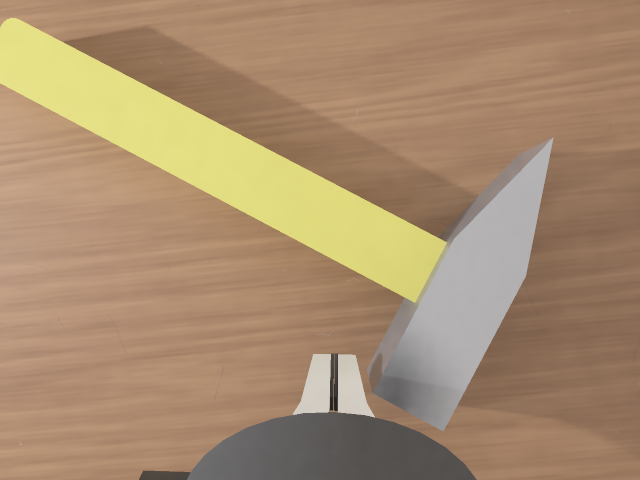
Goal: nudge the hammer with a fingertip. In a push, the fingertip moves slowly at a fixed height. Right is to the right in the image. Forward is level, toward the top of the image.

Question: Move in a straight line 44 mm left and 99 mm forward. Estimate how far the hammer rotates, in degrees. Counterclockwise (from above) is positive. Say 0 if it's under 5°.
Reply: -20

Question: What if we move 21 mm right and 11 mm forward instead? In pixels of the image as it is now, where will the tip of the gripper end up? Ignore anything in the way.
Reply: (392, 329)

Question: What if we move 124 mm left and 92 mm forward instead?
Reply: (7, 115)

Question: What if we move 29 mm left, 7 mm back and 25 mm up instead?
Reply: (239, 403)

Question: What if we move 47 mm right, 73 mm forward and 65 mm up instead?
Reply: (554, 98)
